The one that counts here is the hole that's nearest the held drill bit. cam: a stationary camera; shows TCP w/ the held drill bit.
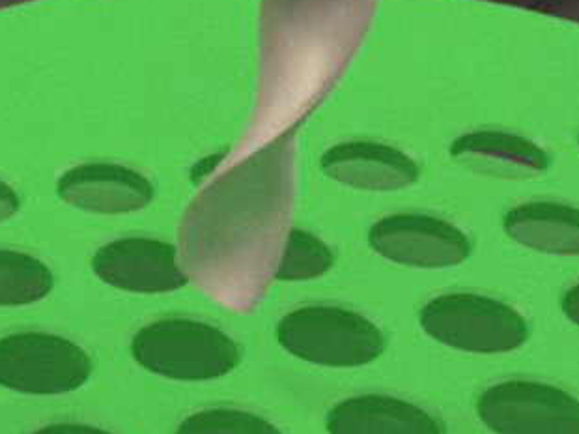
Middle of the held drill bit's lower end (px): (214, 284)
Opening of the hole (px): (184, 345)
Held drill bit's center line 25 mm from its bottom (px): (295, 61)
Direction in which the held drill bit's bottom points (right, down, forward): [-0.22, 0.88, 0.43]
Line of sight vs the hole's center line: 54°
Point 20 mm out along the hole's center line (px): (200, 176)
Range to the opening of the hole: 26.8 cm
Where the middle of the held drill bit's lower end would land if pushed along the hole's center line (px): (206, 358)
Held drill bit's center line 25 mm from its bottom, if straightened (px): (235, 63)
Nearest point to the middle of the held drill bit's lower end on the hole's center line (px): (191, 272)
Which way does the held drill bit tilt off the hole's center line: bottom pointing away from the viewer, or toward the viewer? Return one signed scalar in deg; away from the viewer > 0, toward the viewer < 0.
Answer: -6
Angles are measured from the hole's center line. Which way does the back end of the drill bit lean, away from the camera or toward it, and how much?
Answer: Away from the camera, 6 degrees.
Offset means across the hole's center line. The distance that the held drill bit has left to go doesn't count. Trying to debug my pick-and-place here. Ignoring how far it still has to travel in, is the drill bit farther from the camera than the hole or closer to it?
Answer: Closer
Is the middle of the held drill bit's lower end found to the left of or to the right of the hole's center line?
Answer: Right
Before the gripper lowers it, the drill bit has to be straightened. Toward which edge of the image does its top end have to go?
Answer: Left
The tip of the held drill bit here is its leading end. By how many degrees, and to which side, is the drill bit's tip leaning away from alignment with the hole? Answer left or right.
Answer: 13 degrees, left
